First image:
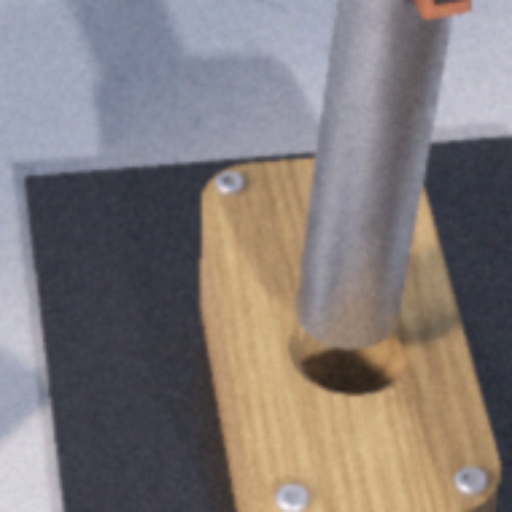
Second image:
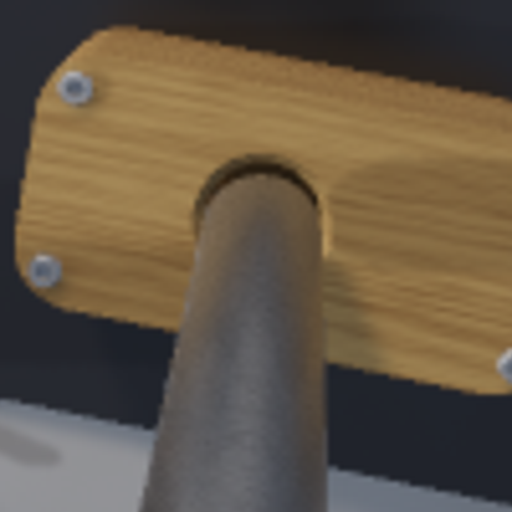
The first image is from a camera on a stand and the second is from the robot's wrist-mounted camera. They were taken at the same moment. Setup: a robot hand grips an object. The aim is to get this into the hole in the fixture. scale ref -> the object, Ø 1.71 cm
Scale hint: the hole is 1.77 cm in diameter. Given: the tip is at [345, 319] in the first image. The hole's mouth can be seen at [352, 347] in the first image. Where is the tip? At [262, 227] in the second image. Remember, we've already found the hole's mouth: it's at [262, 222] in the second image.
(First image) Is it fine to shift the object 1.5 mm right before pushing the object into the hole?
No. Tilt the object's back end 3.4° left, pivoting on its tip. Then make that move, and push it straight in.
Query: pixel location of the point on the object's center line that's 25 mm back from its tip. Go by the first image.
[362, 209]
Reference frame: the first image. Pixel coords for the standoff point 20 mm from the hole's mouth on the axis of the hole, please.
[358, 263]
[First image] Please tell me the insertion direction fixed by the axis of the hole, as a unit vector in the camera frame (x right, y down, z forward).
[-0.01, 0.69, 0.72]
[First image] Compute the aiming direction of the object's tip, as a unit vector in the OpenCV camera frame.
[-0.07, 0.70, 0.71]
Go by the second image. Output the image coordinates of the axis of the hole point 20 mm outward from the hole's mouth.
[258, 269]
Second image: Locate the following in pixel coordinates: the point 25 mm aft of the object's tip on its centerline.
[255, 302]
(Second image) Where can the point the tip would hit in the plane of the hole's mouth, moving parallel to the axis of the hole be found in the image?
[263, 212]
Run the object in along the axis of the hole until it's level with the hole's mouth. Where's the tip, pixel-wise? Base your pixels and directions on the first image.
[343, 349]
